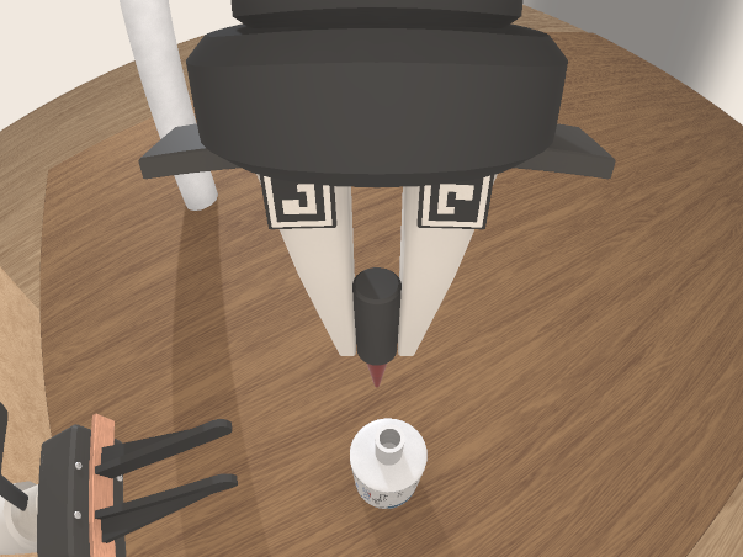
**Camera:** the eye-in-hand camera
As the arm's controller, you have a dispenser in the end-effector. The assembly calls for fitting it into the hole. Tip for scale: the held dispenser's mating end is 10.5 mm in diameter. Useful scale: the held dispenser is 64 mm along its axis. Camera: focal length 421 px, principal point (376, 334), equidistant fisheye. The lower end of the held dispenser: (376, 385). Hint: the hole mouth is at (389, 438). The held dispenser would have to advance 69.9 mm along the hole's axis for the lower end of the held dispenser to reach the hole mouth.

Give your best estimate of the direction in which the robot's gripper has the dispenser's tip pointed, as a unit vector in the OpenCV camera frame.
[0.00, 0.57, 0.82]
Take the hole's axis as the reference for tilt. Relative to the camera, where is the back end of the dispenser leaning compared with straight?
Away from the camera
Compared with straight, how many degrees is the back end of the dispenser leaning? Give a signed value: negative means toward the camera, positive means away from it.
+3°
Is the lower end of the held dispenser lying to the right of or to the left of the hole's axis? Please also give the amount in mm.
Left, 7.3 mm
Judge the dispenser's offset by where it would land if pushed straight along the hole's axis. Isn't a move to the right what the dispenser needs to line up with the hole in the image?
Yes
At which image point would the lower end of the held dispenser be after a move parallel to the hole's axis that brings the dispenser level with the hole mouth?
(377, 437)
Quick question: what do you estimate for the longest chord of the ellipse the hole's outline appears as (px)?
21 px
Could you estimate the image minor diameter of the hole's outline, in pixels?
20 px
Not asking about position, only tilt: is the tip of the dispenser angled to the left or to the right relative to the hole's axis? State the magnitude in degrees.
0°
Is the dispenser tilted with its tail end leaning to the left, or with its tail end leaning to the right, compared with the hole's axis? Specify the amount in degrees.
0°
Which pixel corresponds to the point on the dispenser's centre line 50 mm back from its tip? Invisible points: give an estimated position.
(376, 311)
